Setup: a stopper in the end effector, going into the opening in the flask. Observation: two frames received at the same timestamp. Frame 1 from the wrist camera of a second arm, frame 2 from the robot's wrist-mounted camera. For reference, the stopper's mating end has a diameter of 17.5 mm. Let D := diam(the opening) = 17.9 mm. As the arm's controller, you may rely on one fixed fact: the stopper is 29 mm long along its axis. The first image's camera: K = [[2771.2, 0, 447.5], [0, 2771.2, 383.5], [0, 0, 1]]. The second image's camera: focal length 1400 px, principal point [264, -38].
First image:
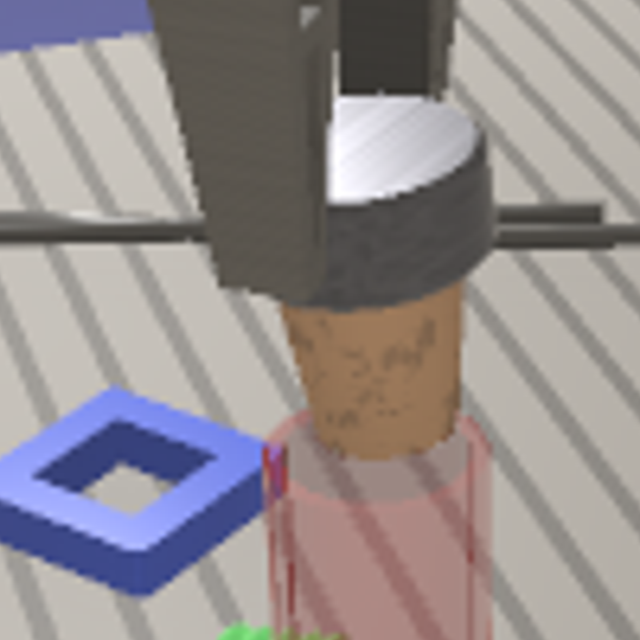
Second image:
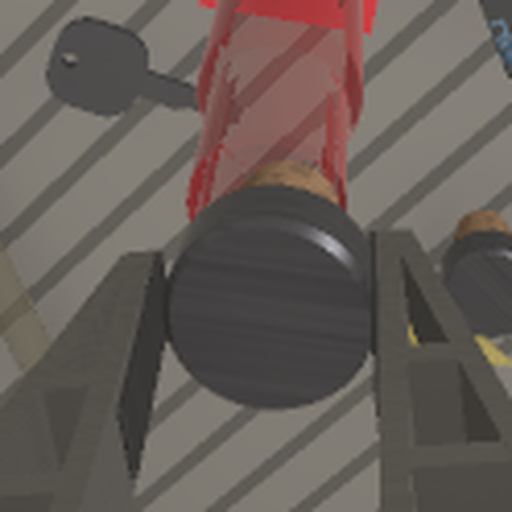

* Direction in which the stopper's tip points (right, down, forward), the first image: [0.10, 0.86, 0.50]
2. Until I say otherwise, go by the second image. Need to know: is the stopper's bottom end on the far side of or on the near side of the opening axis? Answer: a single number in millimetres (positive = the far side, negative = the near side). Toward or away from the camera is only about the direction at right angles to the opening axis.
-0.6
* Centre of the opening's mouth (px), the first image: [376, 452]
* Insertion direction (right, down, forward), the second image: [0.06, -0.34, 0.94]
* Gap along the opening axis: 1.6 mm
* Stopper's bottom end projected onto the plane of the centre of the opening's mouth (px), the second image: [288, 203]
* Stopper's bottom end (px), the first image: [387, 422]
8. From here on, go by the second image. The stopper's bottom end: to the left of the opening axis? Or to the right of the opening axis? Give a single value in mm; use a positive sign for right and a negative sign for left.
3.0
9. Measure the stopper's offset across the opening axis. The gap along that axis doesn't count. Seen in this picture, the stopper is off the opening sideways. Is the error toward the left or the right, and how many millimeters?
Toward the right, 3.0 mm
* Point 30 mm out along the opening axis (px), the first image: [366, 165]
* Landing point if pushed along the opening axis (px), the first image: [388, 436]
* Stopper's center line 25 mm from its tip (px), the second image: [271, 302]
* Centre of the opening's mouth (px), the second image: [266, 204]
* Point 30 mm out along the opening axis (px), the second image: [250, 336]
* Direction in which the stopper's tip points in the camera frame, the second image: [0.10, -0.26, 0.96]
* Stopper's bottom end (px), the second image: [288, 209]
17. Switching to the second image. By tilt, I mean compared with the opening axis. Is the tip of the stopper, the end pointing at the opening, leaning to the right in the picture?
Yes
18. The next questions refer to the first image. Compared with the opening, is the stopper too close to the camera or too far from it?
Too far
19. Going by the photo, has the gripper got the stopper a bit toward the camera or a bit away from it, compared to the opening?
A bit away from the camera, 2.8 mm.
